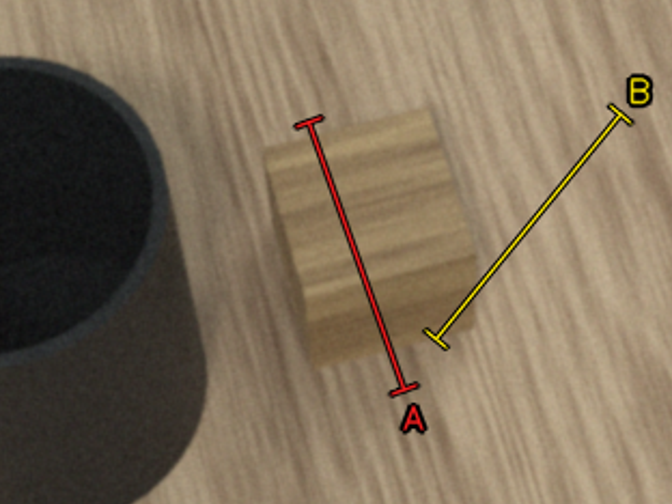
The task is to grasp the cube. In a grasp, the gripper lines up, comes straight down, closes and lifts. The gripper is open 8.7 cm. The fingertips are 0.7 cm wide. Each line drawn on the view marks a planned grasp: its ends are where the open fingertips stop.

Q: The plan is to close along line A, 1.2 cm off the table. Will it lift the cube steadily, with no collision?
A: Yes
